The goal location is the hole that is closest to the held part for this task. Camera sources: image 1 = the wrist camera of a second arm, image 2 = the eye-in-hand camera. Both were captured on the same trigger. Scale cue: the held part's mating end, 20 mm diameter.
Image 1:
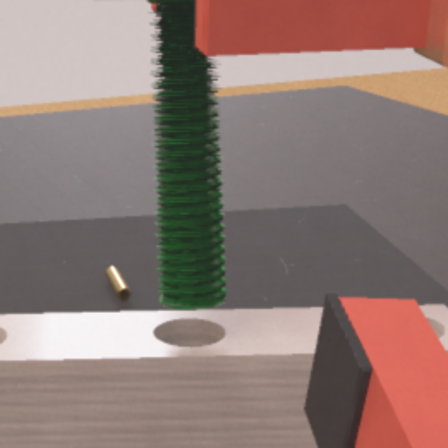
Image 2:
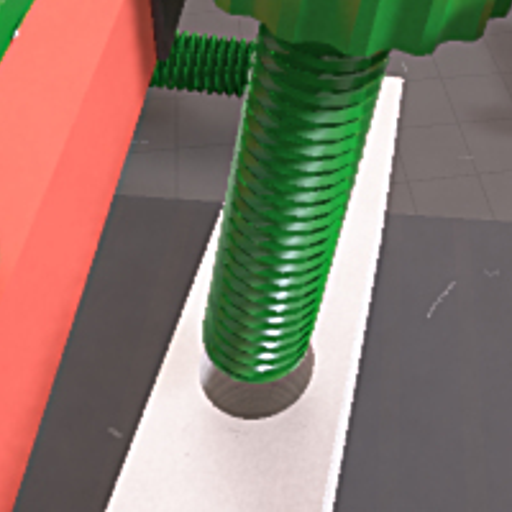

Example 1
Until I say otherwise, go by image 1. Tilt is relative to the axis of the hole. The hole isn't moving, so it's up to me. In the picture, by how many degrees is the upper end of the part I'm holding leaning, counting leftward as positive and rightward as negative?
2°
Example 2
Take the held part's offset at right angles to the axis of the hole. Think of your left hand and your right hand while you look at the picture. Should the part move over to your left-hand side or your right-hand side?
It should move over to the left-hand side.
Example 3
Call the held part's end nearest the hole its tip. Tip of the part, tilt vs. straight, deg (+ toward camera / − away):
6°
